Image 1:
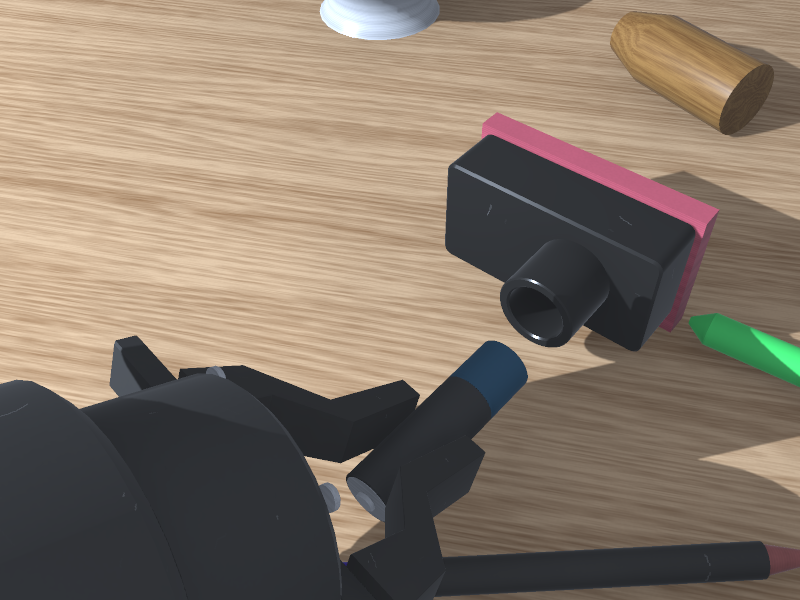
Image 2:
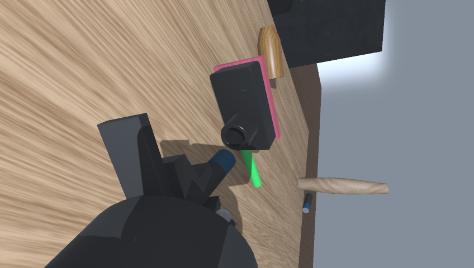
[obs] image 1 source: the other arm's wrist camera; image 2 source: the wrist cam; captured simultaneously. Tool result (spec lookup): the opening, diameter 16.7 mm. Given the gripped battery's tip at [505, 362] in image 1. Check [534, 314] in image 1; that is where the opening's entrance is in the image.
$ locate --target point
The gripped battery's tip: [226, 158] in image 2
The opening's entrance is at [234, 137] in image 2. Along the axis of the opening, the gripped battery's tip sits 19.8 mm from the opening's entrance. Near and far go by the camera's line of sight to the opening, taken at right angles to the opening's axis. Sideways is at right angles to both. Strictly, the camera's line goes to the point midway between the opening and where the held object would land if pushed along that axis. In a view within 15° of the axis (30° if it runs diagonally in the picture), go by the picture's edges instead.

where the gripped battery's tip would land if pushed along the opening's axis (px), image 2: [237, 142]
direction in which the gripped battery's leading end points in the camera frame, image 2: [0.44, -0.45, 0.78]
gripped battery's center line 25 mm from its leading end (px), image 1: [440, 427]
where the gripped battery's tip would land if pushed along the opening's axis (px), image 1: [548, 316]
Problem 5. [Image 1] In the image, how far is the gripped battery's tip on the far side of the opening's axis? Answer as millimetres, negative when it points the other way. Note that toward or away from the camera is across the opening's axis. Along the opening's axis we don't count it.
-3.2
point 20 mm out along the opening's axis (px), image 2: [222, 153]
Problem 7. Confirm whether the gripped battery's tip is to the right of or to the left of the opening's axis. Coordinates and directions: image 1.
right
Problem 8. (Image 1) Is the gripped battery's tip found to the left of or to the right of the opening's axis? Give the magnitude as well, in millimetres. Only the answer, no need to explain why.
3.1 mm right
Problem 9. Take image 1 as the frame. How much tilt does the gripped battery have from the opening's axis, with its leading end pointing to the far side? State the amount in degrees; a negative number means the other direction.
-3.6
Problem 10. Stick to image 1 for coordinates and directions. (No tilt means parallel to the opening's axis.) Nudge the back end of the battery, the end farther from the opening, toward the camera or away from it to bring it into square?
Toward the camera
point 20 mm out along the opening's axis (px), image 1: [490, 359]
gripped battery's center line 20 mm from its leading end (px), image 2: [210, 175]
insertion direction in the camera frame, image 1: [0.63, -0.57, 0.53]
